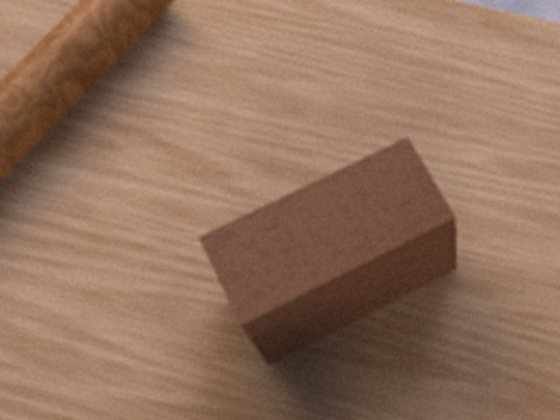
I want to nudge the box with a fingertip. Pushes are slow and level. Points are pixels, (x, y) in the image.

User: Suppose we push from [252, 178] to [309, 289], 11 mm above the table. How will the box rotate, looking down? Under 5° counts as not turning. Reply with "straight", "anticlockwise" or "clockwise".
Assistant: anticlockwise
